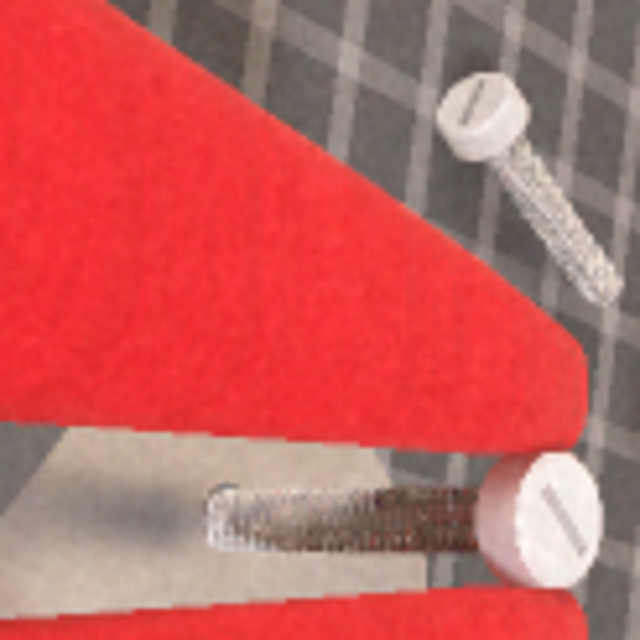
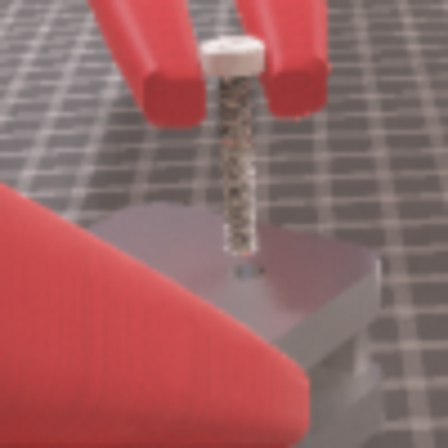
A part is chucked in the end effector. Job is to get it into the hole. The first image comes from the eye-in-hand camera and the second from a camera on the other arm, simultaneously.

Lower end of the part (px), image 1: (226, 520)
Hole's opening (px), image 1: (226, 516)
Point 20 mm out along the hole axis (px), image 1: (487, 527)
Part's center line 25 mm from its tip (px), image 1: (546, 520)
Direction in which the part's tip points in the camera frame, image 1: [-0.80, 0.00, 0.60]
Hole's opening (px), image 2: (246, 271)
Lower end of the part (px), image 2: (241, 250)
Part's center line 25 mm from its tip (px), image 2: (232, 54)
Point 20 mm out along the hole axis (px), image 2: (235, 119)
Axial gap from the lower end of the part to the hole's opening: 2.0 mm
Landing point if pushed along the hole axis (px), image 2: (242, 264)
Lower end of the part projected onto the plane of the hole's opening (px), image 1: (202, 519)

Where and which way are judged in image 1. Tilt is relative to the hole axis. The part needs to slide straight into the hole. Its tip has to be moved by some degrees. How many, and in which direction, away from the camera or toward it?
5 degrees, toward the camera.

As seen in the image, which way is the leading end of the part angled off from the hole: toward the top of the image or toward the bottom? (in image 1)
bottom

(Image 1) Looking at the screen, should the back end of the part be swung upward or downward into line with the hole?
downward

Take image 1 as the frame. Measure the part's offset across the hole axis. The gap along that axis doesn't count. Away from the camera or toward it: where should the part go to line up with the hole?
Away from it

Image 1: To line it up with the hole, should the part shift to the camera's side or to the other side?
the other side

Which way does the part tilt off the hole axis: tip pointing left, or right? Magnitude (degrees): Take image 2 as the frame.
Left, 1°

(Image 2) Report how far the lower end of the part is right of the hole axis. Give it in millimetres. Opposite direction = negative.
-0.4
